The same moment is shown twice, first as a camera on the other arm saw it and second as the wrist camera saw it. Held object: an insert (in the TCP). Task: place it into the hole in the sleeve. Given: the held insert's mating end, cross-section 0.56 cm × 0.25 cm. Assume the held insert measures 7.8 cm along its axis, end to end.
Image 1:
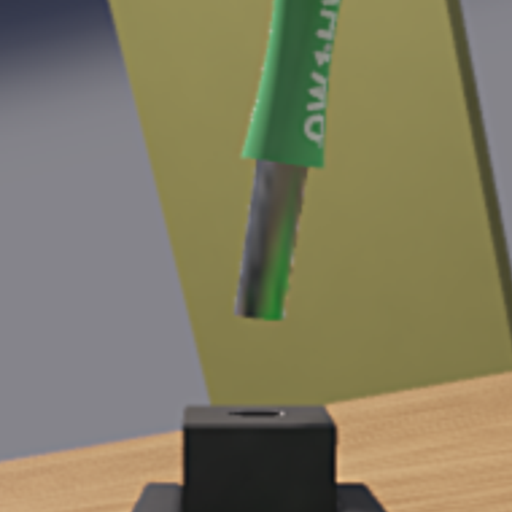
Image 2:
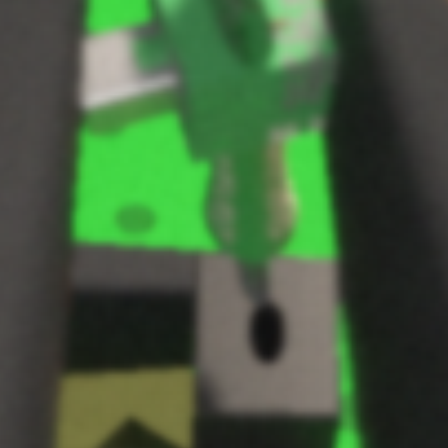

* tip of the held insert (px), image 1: (259, 317)
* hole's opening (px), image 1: (257, 413)
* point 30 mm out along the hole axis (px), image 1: (259, 123)
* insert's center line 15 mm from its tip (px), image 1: (281, 171)
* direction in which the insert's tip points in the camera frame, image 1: [-0.14, 0.95, 0.27]
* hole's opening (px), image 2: (267, 331)
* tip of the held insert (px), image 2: (253, 278)
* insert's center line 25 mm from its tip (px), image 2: (247, 167)
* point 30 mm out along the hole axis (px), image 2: (283, 162)
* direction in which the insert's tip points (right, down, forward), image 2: [0.08, 0.48, 0.87]
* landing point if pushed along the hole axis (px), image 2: (249, 331)
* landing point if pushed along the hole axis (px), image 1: (258, 415)

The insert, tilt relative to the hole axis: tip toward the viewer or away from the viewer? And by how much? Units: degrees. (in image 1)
3° away

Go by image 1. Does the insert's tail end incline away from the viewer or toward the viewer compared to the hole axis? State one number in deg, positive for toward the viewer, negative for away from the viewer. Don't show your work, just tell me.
+3

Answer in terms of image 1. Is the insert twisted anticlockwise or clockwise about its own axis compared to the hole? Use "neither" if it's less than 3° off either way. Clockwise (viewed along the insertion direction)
anticlockwise

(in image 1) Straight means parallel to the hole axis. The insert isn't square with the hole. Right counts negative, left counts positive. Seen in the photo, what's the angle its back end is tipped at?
-8°

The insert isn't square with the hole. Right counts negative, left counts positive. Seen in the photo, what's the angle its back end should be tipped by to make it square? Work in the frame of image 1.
8°

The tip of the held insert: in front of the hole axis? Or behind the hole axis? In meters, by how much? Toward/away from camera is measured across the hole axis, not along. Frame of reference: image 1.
0.002 m in front

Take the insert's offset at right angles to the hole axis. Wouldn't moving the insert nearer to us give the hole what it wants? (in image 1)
No

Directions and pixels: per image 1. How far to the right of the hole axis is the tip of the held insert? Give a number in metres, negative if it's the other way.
0.000
